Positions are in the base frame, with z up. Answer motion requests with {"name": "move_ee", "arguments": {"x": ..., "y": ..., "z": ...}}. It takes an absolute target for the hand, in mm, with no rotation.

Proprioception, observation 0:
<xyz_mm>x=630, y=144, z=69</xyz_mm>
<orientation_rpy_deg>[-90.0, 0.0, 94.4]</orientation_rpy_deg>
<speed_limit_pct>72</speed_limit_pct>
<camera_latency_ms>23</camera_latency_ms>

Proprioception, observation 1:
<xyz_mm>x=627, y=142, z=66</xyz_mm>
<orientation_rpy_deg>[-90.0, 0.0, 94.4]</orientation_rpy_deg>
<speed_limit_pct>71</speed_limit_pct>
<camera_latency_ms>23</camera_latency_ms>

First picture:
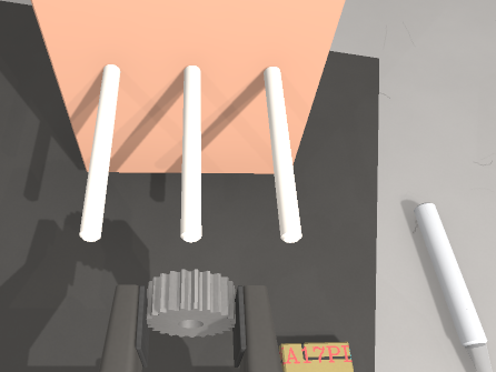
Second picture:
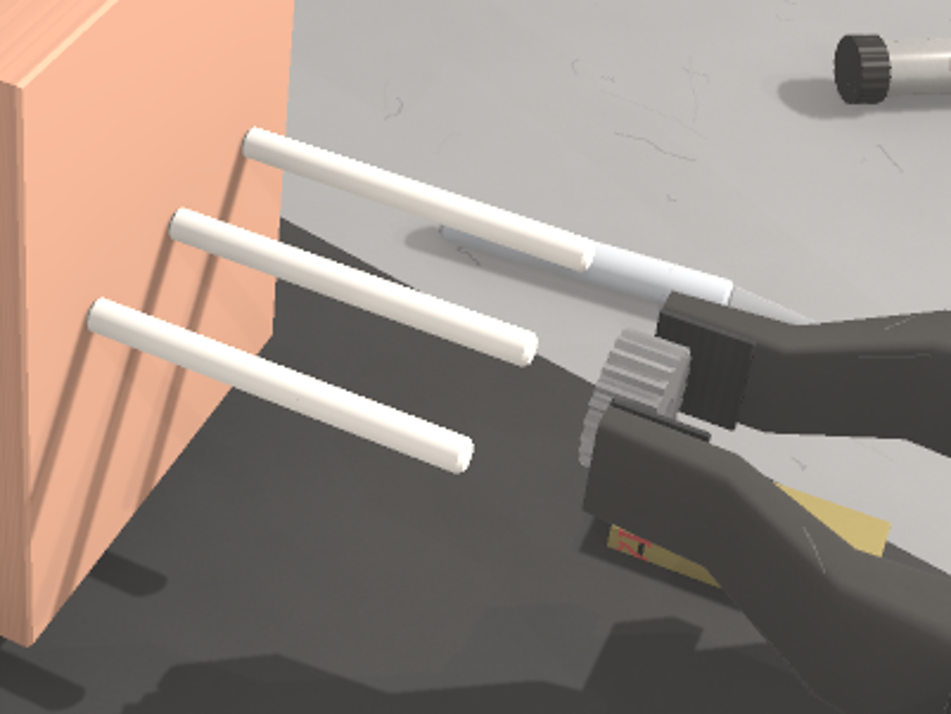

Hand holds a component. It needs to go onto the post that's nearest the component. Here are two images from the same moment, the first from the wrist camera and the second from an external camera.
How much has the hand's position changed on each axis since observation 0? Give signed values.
x=-3, y=-2, z=-3
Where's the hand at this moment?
x=627, y=142, z=66
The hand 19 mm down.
{"name": "move_ee", "arguments": {"x": 627, "y": 142, "z": 47}}
